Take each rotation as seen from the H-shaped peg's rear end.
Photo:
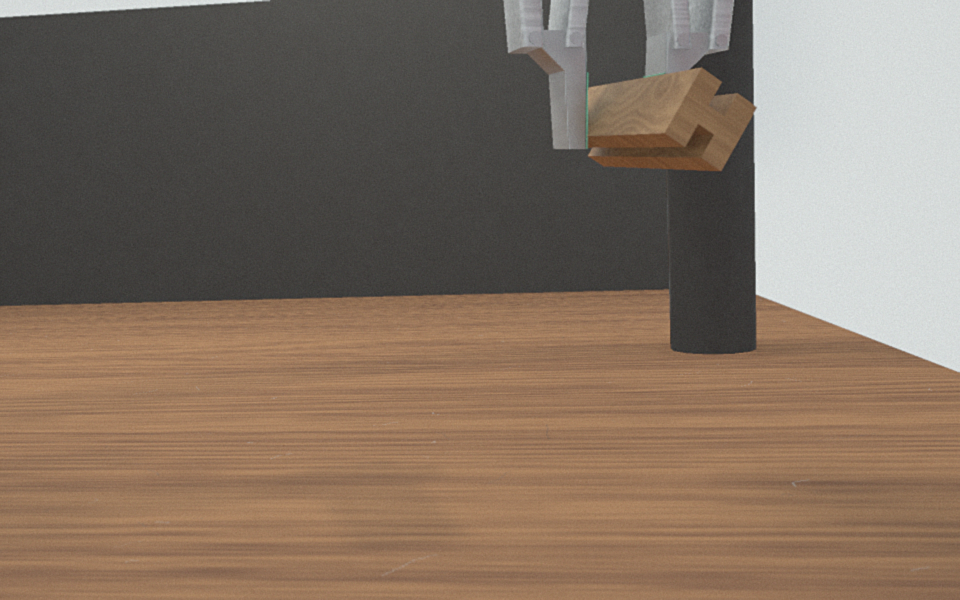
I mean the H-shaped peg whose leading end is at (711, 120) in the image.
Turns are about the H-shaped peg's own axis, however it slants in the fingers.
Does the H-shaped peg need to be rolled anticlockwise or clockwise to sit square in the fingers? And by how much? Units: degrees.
Clockwise, 31°
